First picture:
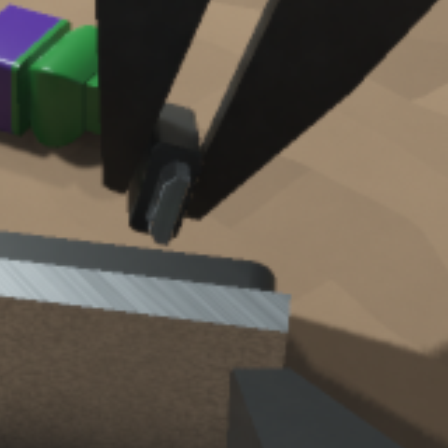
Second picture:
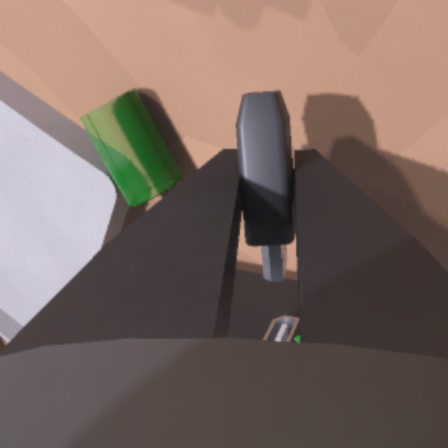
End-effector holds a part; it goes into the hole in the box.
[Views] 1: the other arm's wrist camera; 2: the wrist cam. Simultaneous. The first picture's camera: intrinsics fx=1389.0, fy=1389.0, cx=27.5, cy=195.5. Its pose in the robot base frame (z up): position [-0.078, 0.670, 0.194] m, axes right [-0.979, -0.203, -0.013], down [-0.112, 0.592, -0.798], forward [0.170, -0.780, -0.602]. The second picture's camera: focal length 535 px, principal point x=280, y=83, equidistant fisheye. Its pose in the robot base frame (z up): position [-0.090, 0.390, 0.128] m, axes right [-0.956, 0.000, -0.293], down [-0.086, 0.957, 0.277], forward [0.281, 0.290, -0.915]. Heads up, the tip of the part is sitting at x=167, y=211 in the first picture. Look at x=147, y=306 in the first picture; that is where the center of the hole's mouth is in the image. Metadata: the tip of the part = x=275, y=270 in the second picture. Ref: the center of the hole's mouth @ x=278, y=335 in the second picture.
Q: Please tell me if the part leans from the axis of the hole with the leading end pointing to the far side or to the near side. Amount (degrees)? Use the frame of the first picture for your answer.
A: 15° to the near side

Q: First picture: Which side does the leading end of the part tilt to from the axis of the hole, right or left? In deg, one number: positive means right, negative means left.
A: 7

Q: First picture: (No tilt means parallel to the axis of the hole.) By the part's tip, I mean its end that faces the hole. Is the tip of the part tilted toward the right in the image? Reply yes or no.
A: yes

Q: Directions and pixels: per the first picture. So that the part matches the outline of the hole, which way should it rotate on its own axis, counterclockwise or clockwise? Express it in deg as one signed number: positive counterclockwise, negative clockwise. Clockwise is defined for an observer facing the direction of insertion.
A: -14

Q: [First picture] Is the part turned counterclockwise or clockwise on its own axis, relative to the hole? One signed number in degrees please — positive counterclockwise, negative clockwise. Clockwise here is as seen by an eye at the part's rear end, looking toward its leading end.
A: 14

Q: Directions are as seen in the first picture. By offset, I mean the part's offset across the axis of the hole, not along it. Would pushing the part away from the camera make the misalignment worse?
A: No
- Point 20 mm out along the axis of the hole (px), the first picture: x=162, y=236
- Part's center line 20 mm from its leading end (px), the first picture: x=163, y=171
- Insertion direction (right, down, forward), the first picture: [-0.20, 0.59, -0.78]
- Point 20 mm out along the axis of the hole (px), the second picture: x=278, y=274
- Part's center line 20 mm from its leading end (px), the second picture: x=269, y=185
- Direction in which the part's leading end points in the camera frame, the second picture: [0.07, 1.00, 0.01]
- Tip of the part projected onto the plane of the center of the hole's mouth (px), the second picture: x=276, y=344
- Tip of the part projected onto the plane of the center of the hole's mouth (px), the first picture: x=150, y=293

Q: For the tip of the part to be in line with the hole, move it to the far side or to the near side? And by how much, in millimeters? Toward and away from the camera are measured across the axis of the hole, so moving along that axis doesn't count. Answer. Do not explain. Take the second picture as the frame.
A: 3.2 mm to the far side

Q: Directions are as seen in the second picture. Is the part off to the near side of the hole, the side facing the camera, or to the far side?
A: near
